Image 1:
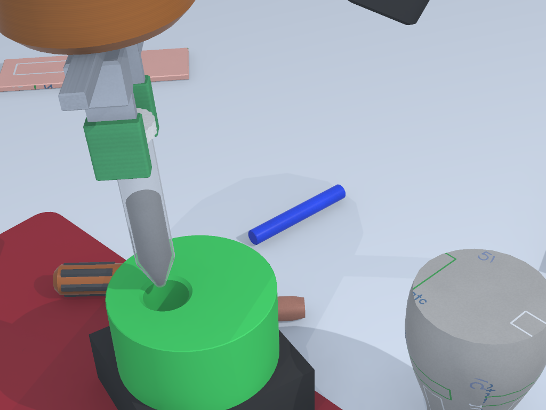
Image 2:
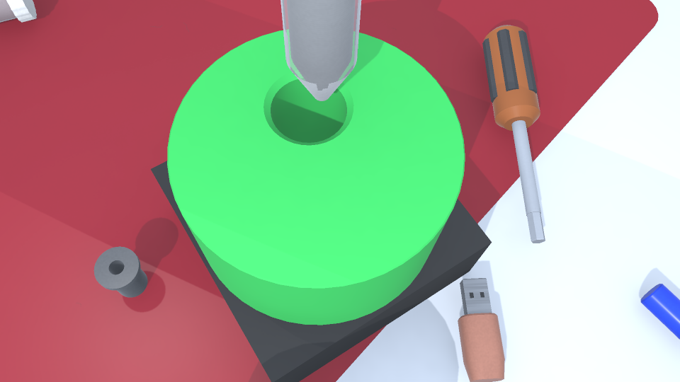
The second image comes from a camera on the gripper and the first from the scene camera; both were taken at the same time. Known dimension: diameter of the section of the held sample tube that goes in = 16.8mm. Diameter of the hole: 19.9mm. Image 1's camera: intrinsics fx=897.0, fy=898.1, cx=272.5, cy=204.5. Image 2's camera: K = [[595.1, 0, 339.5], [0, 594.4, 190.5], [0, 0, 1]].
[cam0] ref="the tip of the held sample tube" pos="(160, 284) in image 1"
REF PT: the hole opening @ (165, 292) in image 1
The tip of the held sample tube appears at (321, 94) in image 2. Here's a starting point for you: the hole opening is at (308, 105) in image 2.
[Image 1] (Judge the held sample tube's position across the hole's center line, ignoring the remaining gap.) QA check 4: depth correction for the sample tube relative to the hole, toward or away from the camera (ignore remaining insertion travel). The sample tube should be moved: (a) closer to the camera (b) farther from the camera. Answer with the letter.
a
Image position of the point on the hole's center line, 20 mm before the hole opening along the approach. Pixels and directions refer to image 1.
(160, 257)
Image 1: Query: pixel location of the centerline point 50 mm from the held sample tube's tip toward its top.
(141, 191)
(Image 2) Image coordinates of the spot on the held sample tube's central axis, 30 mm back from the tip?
(321, 8)
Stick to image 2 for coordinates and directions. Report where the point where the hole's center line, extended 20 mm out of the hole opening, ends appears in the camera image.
(307, 57)
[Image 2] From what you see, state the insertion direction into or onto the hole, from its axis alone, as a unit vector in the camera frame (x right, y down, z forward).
[-0.03, 0.42, 0.91]
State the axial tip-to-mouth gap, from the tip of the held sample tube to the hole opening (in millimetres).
1.9 mm
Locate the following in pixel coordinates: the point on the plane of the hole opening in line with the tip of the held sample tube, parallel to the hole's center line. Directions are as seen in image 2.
(321, 98)
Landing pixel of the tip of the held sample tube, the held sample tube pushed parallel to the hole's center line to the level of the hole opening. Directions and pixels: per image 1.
(161, 287)
